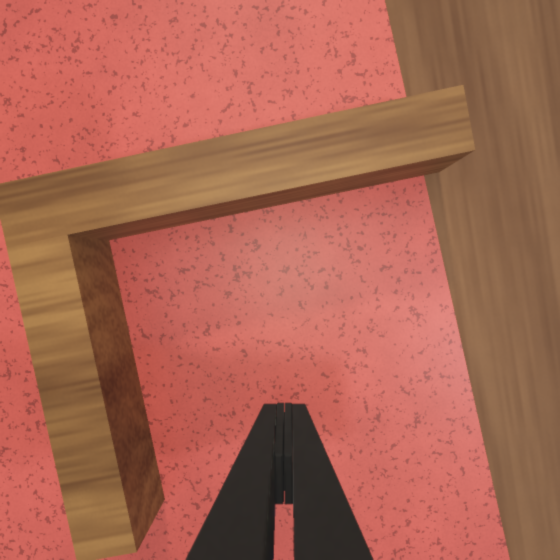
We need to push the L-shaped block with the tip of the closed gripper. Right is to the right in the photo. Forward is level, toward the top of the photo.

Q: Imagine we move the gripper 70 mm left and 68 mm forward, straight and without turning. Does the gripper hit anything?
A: Yes.

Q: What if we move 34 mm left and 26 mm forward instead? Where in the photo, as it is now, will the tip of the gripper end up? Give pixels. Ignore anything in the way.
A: (184, 344)
